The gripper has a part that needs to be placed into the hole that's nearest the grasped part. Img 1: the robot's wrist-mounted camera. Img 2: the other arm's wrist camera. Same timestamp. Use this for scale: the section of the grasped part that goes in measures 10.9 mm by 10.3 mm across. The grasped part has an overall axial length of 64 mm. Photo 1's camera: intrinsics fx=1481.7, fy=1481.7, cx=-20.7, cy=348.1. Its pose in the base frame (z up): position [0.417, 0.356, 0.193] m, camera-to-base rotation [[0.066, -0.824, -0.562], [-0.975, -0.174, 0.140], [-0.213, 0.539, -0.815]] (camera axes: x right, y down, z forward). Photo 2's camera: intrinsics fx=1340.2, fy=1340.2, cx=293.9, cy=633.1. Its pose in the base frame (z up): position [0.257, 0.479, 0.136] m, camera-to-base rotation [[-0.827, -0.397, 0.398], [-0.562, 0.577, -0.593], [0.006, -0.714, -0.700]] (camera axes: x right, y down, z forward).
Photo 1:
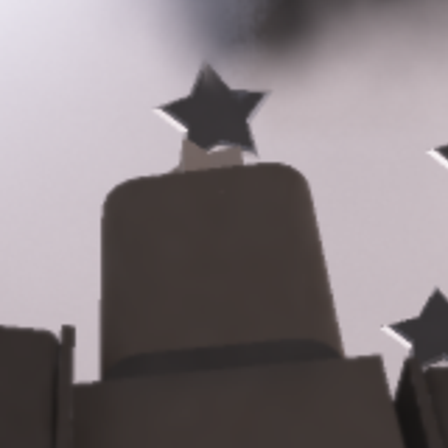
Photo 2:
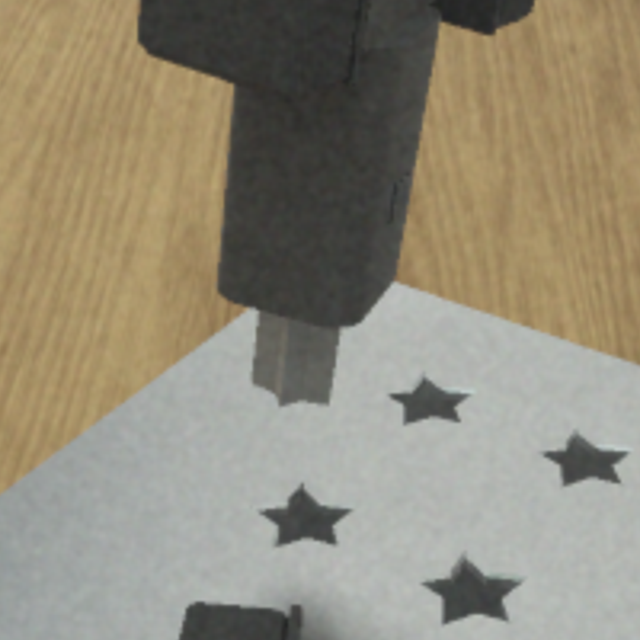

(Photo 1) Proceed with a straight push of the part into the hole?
No. Tilt the part's back end 8° left, pivoting on its tip. Turn it 14° clockwise, as seen from its back end. Shift the part 2.1 mm away from the camera. Then slide it straight in.
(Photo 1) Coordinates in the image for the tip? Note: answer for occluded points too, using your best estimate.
(202, 175)
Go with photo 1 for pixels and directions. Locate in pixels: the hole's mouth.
(214, 118)
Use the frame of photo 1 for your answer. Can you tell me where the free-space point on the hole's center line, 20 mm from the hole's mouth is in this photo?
(200, 189)
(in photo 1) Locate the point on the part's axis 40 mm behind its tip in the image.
(222, 386)
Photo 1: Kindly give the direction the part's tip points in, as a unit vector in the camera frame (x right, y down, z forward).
[0.07, -0.59, 0.80]
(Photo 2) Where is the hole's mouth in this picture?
(305, 517)
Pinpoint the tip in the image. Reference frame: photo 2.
(294, 389)
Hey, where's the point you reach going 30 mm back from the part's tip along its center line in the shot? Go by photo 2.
(324, 159)
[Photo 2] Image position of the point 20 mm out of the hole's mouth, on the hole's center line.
(307, 397)
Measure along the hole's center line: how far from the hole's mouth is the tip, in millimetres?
20.4 mm
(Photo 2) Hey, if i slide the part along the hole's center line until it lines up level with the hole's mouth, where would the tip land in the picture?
(293, 511)
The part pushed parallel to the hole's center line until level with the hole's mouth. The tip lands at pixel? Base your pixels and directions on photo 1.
(217, 103)
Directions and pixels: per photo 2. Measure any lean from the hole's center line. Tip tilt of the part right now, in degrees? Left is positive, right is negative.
+6°
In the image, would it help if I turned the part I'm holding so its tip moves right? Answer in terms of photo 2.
Yes
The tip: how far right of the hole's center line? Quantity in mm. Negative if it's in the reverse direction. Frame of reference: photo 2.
-1.7
